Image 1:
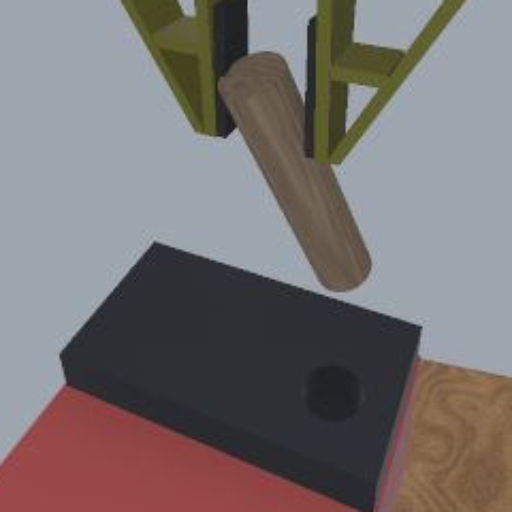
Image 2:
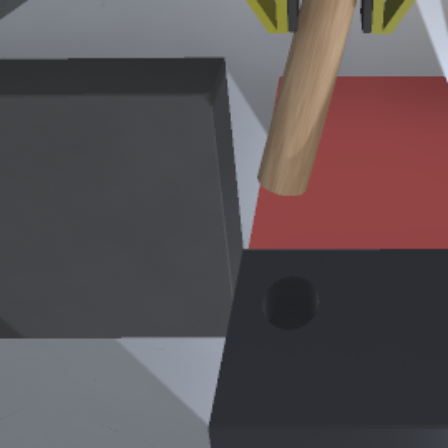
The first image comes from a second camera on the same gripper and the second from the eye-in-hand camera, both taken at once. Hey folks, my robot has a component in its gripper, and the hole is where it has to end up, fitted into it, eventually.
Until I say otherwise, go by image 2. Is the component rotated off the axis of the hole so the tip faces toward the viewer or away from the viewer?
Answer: Toward
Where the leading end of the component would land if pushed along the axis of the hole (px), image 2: [288, 303]
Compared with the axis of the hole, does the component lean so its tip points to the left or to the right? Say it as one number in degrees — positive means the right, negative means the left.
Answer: -16
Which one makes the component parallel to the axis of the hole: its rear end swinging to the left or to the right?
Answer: Left
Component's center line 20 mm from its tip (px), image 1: [306, 188]
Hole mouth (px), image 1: [332, 392]
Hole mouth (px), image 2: [291, 301]
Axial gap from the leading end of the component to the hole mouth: 32.3 mm
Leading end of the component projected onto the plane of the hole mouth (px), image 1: [336, 391]
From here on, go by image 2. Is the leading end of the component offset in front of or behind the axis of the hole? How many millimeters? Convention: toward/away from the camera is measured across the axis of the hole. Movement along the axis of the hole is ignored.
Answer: 0.3 mm in front
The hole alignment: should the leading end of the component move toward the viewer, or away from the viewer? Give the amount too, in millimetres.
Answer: 0.3 mm away
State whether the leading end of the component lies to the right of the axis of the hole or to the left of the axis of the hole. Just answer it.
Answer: Left
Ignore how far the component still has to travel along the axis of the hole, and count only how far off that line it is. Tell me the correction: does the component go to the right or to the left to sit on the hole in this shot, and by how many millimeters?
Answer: To the right, 0.6 millimeters
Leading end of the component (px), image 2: [282, 181]
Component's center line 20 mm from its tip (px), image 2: [308, 79]
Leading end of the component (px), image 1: [343, 267]
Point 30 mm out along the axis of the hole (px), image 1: [339, 277]
